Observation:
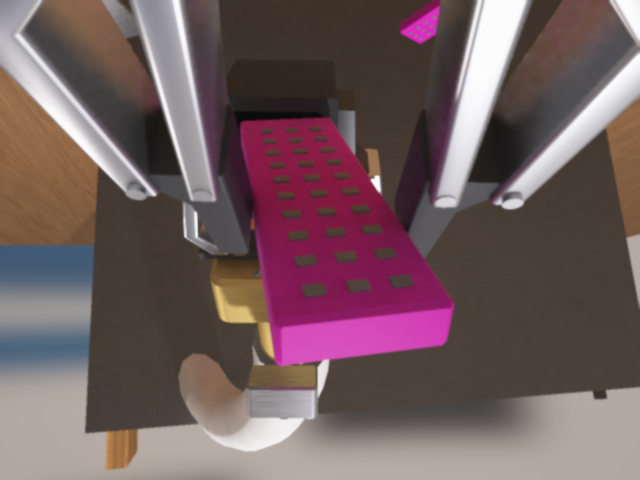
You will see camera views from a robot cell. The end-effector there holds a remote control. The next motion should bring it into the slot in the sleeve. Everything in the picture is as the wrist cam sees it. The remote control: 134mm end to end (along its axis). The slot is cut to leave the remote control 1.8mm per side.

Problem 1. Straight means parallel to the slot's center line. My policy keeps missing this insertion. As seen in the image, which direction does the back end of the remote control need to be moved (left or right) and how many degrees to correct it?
Left, 11 degrees
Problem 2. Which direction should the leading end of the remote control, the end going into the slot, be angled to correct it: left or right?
right
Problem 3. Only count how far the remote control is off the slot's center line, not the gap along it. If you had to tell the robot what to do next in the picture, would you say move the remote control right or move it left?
I'd say move it left.
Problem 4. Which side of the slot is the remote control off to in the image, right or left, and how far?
Right, 5.2 mm
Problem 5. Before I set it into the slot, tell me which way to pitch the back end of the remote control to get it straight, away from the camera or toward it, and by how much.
Away from the camera by 3°
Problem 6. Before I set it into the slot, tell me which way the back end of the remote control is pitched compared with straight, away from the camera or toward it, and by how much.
Toward the camera by 3°
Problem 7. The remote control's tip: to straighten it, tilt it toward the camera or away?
Toward, by 3°.
